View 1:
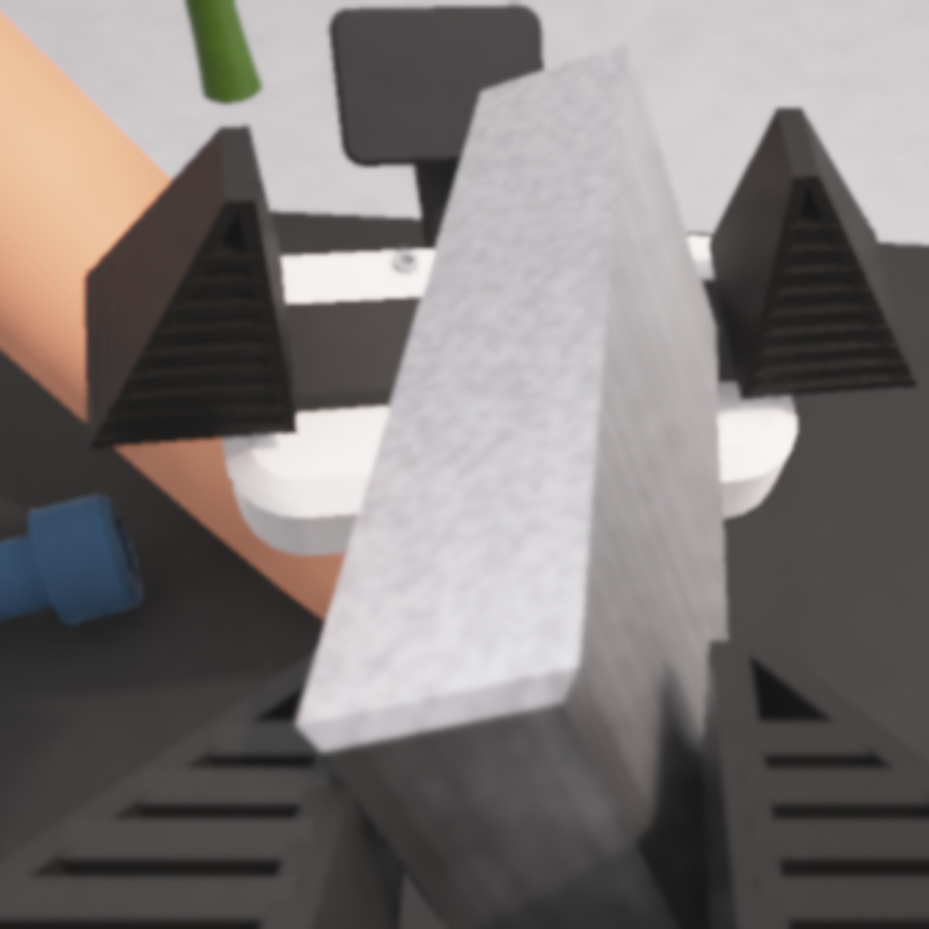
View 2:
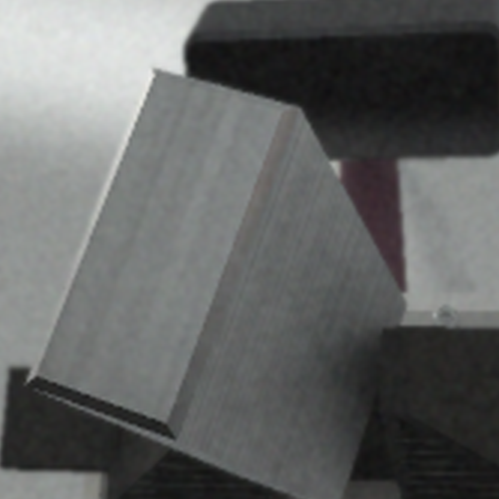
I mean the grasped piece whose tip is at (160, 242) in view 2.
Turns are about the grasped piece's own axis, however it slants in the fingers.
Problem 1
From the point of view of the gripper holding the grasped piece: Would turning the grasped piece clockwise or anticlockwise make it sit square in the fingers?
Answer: clockwise

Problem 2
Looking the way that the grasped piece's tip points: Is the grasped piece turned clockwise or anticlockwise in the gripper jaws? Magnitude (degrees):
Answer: anticlockwise, 18°
